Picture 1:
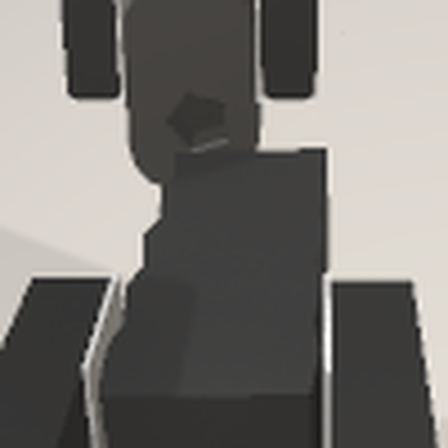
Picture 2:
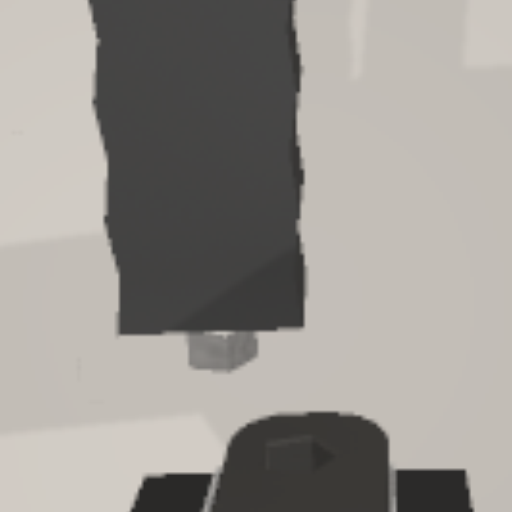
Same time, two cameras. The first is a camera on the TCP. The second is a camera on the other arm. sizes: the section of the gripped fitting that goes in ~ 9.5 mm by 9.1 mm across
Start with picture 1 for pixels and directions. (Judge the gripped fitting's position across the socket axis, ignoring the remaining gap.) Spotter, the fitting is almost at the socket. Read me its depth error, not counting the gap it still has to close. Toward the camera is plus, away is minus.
-5 mm
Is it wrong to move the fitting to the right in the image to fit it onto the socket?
Yes
